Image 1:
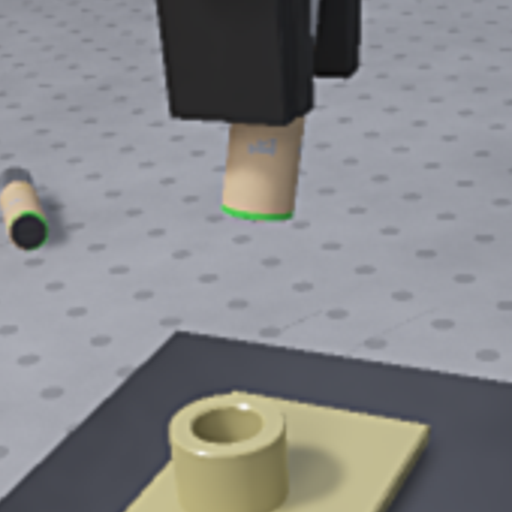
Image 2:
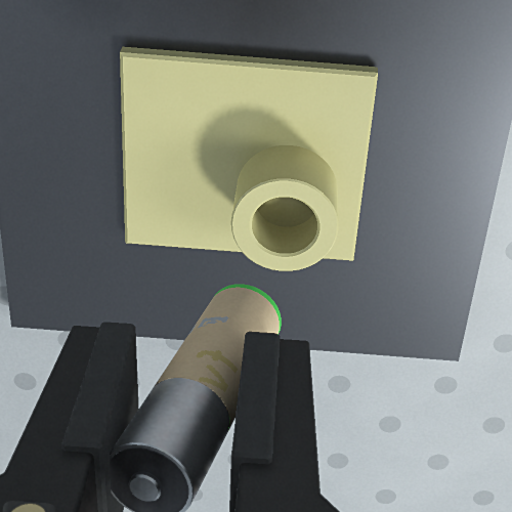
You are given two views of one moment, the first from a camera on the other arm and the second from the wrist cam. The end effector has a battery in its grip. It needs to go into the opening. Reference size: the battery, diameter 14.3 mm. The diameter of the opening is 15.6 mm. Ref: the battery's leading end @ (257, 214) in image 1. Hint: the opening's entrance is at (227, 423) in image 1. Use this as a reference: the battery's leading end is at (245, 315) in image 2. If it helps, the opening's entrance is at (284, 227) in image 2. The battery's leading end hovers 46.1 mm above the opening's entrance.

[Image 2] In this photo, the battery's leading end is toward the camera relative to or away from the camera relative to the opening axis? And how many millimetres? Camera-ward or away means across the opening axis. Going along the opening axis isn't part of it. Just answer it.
Toward, 7.0 mm
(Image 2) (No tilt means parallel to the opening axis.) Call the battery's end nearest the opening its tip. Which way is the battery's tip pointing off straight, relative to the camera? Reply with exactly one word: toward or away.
away
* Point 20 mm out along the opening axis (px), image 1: (220, 341)
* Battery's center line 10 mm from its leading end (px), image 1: (263, 163)
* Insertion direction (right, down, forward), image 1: [0.08, 0.83, 0.56]
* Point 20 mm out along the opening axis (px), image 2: (281, 274)
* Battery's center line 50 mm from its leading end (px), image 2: (147, 483)
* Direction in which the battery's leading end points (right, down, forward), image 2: [0.26, -0.46, 0.85]
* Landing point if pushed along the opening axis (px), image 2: (259, 198)
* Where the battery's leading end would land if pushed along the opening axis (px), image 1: (269, 414)
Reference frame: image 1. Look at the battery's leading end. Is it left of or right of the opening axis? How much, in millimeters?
Right, 9.2 mm
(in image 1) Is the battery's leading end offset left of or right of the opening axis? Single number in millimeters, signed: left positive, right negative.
-9.2
